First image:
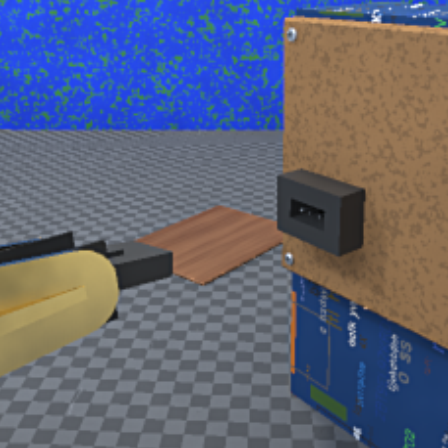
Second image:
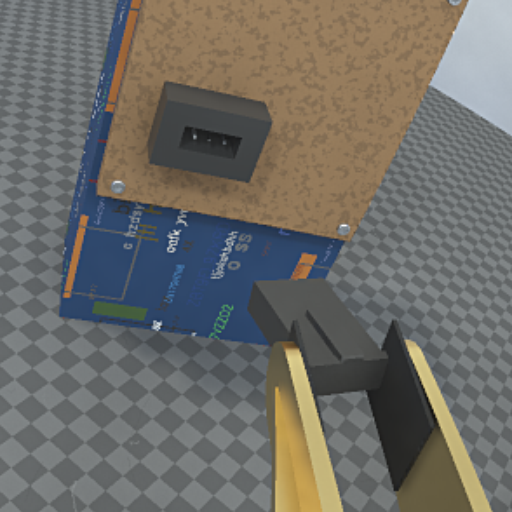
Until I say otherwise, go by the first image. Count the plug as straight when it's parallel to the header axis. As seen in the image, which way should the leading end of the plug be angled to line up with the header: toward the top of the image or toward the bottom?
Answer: top
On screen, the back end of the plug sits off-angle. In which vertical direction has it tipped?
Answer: Up
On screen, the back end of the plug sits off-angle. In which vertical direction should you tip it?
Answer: Down
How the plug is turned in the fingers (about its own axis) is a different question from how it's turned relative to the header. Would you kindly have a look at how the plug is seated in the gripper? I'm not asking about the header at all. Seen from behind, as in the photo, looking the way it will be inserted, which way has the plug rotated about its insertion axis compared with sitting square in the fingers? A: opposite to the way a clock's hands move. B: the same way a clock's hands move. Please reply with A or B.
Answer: B
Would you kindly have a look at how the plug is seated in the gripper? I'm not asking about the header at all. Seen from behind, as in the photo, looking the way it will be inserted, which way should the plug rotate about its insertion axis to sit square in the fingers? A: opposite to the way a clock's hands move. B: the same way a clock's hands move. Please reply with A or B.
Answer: A
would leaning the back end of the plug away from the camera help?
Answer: yes
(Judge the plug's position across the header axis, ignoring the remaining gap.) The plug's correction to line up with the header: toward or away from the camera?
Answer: Away
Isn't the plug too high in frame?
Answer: Yes
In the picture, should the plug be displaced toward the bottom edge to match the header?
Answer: Yes
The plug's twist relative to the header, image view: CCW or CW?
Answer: CCW
